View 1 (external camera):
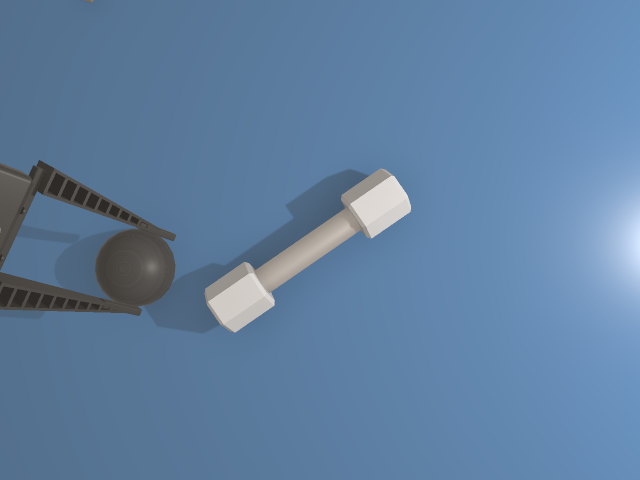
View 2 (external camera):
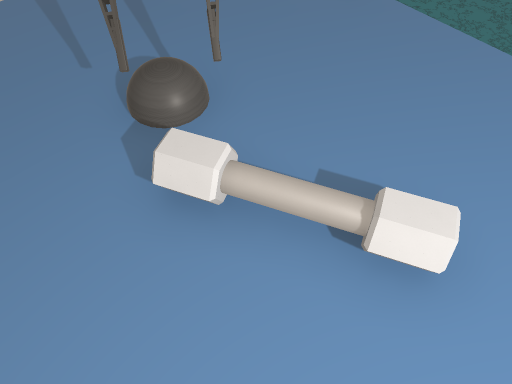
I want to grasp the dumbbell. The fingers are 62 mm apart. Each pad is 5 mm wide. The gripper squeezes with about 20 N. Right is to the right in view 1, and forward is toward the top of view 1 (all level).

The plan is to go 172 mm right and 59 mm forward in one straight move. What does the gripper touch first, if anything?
Nothing
